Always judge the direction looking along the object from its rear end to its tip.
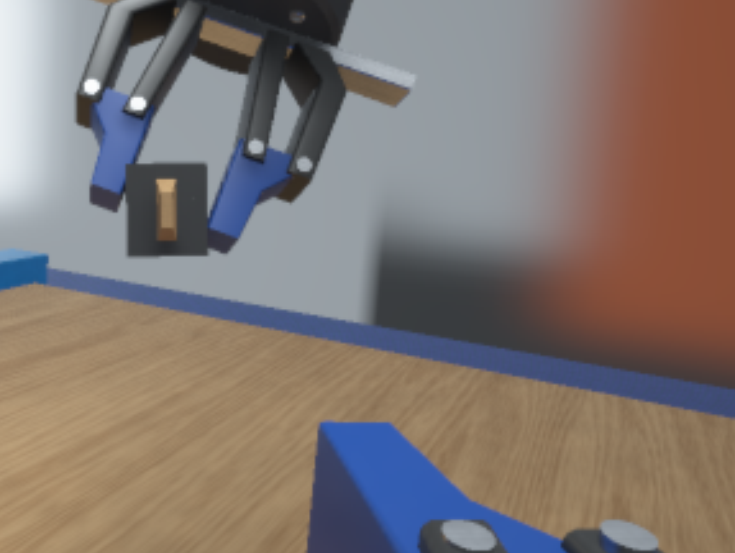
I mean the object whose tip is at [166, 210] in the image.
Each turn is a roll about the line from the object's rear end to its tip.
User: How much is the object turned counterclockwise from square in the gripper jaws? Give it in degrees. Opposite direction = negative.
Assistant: -22
